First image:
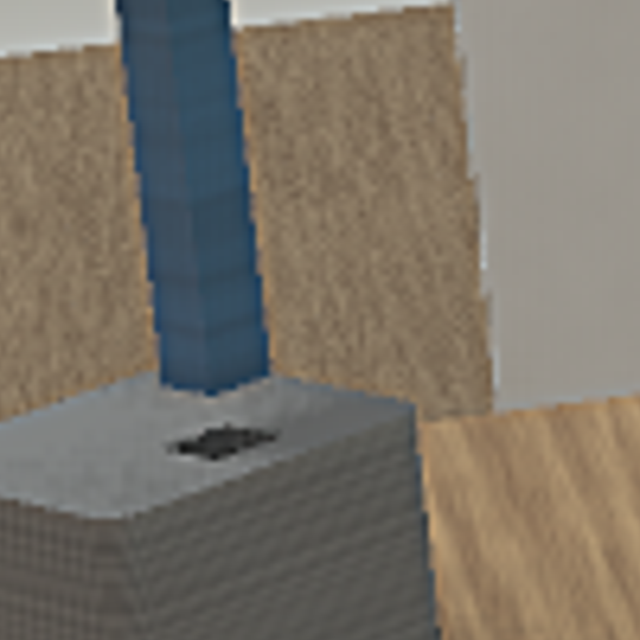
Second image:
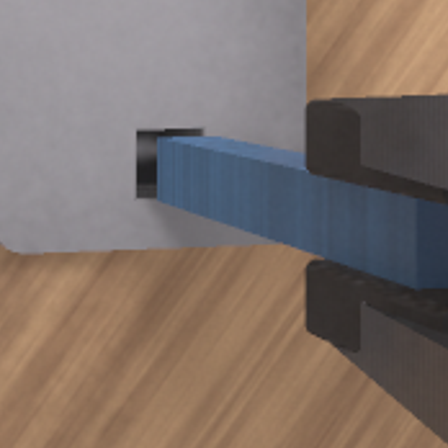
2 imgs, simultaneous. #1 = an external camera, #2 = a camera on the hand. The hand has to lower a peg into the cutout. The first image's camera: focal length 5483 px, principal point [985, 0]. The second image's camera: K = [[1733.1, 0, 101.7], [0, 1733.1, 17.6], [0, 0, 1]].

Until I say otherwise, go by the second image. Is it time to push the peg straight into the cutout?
Yes. It's lined up and straight, so guide it straight in.
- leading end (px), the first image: [216, 381]
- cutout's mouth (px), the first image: [222, 441]
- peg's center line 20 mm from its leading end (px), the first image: [195, 202]
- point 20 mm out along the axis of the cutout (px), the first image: [200, 263]
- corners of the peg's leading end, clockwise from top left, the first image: [161, 386], [221, 365], [272, 375], [212, 397]
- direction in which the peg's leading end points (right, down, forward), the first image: [0.08, 0.97, 0.22]
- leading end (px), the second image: [187, 168]
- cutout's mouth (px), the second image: [170, 163]
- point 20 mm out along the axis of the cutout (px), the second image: [218, 176]
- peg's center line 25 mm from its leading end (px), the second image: [252, 185]
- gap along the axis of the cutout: 6.7 mm
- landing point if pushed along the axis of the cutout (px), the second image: [171, 164]
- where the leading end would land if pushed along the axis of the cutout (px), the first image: [224, 440]
